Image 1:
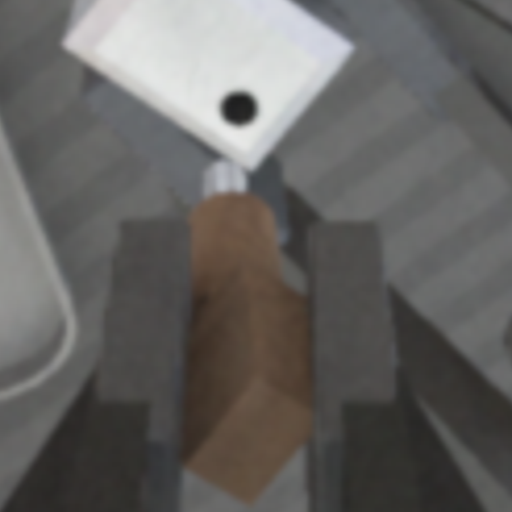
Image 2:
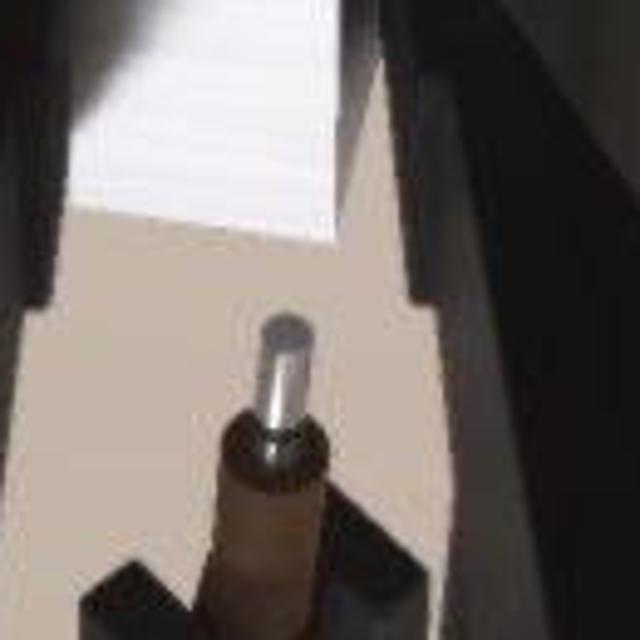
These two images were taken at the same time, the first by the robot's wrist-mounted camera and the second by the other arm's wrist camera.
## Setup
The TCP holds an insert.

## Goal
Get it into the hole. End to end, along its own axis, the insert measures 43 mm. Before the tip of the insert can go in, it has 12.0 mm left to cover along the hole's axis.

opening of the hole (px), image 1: [239, 108]
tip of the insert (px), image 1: [224, 178]
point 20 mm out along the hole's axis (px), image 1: [235, 206]
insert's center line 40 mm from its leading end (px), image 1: [251, 420]
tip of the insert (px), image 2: [288, 332]
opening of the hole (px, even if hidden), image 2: [262, 195]
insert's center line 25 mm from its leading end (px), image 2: [259, 591]
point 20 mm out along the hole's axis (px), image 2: [261, 414]
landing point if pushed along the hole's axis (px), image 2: [289, 198]
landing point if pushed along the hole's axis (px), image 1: [227, 121]
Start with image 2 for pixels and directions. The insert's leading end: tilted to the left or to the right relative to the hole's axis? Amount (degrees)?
right, 5°
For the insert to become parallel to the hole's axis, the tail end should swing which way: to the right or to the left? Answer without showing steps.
right
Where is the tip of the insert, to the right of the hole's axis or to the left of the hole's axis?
right
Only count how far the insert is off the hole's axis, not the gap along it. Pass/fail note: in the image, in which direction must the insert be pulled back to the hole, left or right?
Left
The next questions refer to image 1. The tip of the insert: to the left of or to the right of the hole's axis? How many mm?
left, 1.1 mm
